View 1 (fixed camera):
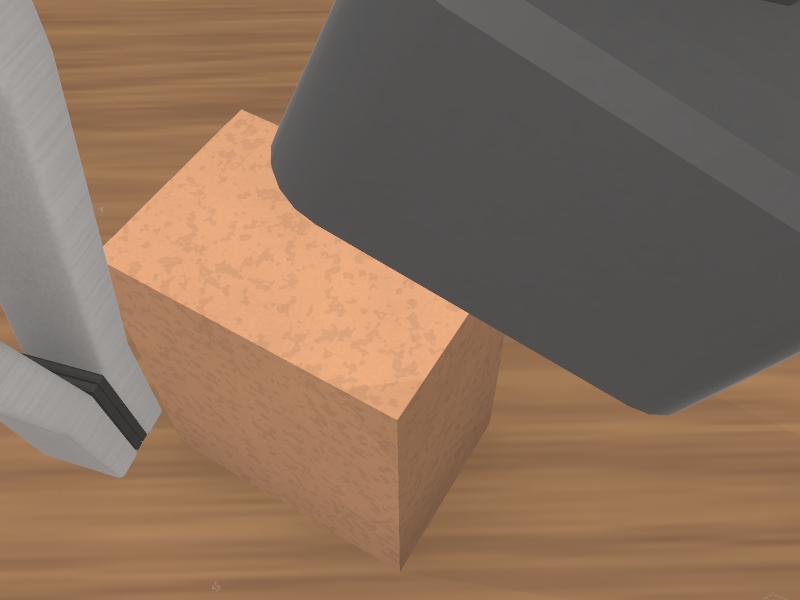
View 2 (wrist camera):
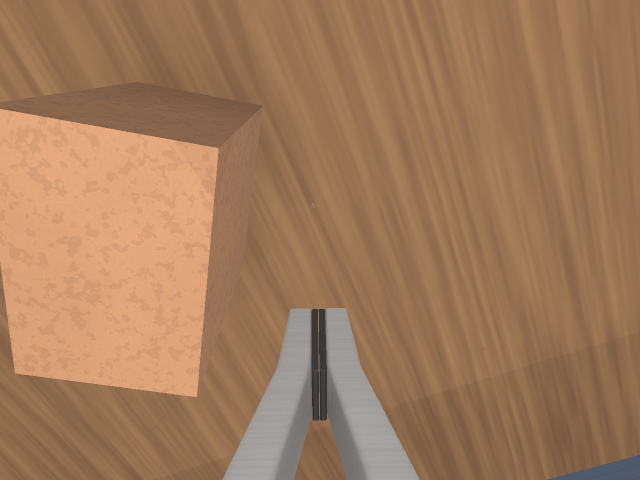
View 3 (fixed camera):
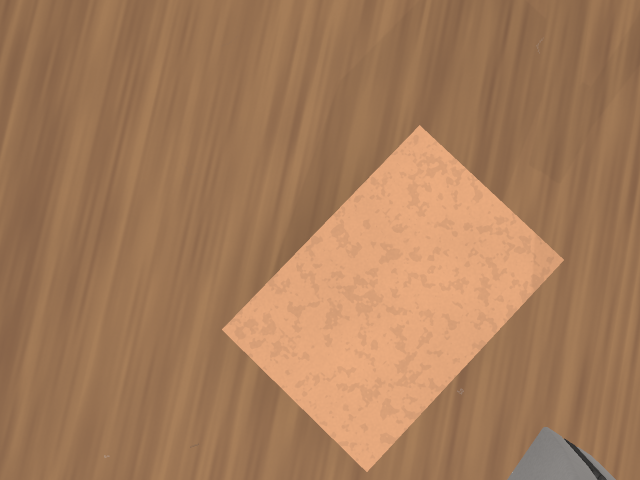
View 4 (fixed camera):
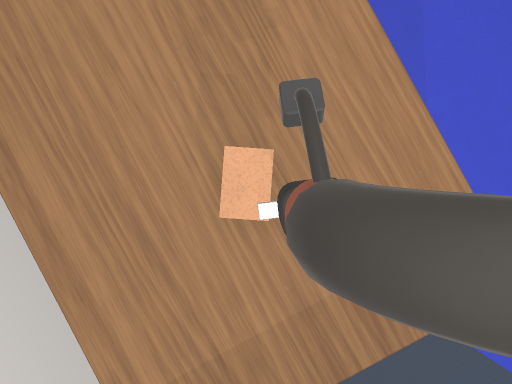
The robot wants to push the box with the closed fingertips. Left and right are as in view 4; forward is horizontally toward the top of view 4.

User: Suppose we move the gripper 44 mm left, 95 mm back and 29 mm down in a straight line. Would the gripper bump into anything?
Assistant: No
